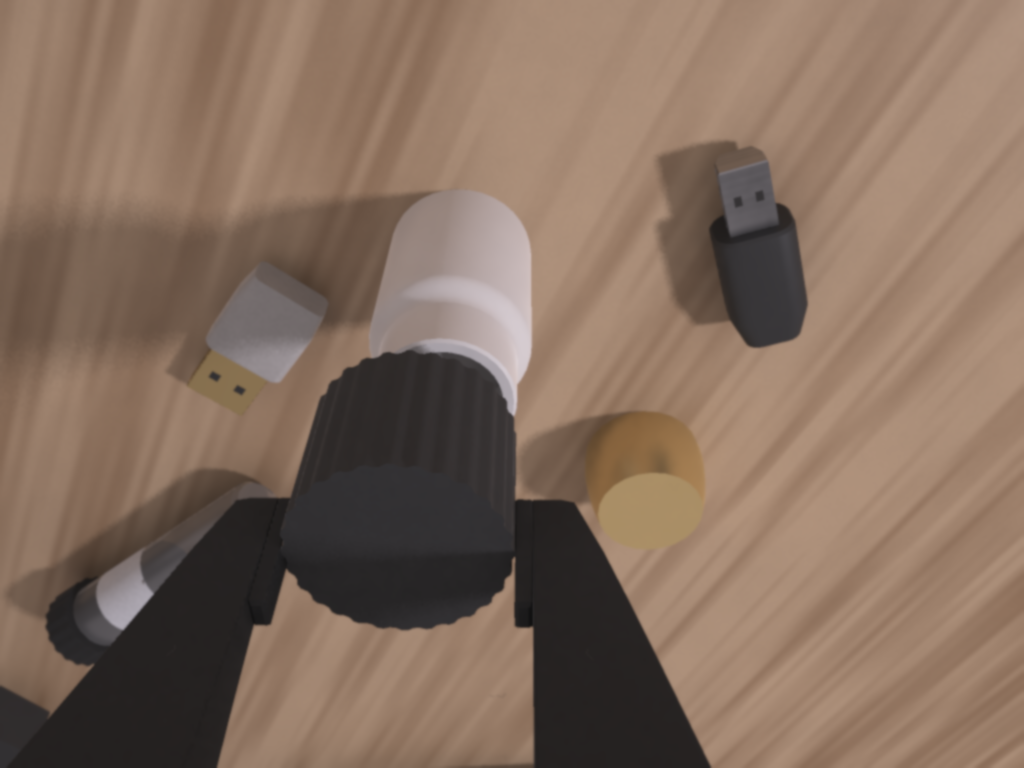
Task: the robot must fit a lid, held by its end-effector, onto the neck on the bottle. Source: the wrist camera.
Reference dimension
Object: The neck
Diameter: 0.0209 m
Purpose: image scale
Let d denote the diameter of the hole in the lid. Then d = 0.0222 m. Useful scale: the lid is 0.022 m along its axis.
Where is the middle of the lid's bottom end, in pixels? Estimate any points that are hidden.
(415, 434)
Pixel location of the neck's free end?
(443, 401)
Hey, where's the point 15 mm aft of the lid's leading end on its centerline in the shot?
(404, 510)
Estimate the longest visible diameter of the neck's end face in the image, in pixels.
140
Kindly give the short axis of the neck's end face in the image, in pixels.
112
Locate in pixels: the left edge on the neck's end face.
(373, 392)
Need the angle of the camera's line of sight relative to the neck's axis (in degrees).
37
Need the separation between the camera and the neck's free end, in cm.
13.6 cm
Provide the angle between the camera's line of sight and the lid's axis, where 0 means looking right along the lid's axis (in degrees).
39
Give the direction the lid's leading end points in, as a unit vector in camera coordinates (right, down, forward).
[0.01, -0.59, 0.81]
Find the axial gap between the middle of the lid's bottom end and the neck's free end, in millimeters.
8.0
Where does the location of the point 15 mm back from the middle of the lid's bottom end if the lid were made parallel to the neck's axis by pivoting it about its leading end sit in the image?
(404, 510)
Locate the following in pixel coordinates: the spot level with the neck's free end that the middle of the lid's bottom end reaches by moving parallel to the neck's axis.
(420, 399)
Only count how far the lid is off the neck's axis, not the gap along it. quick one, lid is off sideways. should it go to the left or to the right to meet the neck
to the right
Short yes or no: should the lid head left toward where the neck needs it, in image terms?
No
